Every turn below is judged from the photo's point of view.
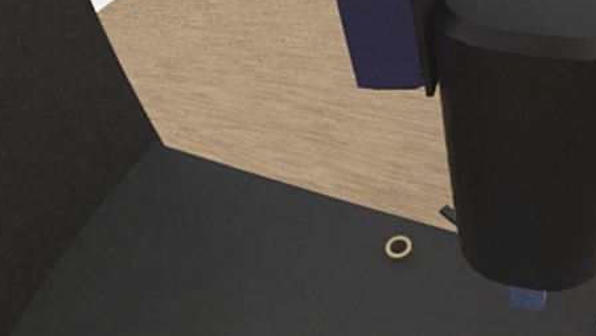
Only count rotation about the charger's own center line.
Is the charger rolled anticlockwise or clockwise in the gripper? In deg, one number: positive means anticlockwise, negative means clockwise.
-8.3
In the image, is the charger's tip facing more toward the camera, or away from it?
Away
